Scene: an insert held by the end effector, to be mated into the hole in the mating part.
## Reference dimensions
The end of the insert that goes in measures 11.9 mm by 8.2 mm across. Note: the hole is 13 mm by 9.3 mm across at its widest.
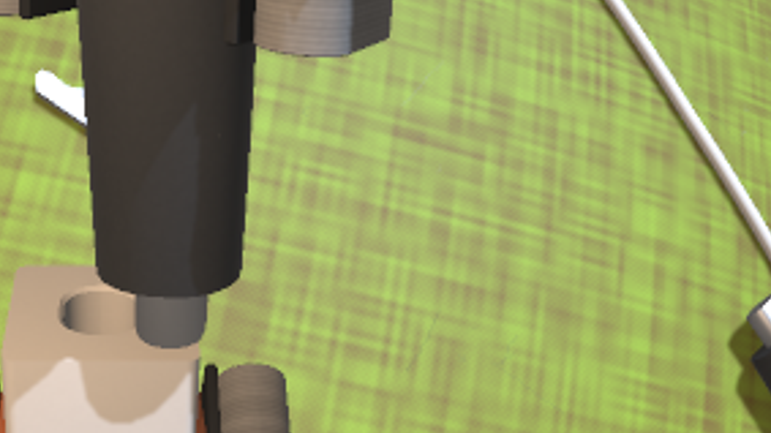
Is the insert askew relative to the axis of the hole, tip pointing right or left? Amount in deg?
Right, 2°
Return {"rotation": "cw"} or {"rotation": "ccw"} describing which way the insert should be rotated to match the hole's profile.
{"rotation": "ccw"}
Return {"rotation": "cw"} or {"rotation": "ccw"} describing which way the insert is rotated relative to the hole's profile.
{"rotation": "cw"}
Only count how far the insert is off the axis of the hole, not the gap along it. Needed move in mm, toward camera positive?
-7 mm
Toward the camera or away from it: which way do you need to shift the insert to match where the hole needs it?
Away
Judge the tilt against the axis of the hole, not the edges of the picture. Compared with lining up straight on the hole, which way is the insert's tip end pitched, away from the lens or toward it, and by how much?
Away from the lens, 2°
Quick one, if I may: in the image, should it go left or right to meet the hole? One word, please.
left
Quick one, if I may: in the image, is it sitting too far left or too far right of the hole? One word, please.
right
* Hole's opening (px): (100, 309)
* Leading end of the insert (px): (171, 324)
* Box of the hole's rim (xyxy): [63, 287, 138, 332]
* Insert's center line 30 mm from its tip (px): (172, 79)
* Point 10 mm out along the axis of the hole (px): (100, 235)
